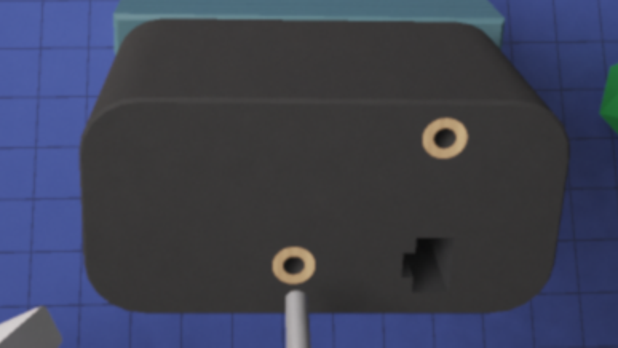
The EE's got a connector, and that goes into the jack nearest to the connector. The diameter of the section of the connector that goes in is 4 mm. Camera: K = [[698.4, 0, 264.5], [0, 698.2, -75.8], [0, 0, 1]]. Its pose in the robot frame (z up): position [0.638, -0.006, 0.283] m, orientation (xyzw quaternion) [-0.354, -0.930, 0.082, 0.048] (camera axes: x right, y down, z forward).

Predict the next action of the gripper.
Swing the connector's rear end 3 degrees right and 14 degrees toward the camera, pivoting on its leading end. Then guide it straight in.
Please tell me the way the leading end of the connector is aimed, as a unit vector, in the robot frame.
[-0.44, -0.46, -0.77]
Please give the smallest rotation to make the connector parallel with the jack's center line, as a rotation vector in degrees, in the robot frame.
[10, -11, 0]
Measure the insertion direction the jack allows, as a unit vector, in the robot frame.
[-0.28, -0.31, -0.91]
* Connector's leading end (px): (296, 295)
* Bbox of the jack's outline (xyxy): [282, 255, 305, 274]
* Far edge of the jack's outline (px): (294, 274)
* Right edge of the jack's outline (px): (305, 264)
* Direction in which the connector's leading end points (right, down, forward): [0.00, -0.48, 0.88]
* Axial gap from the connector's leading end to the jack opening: 7.3 mm
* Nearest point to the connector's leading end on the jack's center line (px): (296, 295)
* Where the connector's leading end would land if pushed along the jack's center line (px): (294, 265)
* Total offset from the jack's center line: 0.0 mm
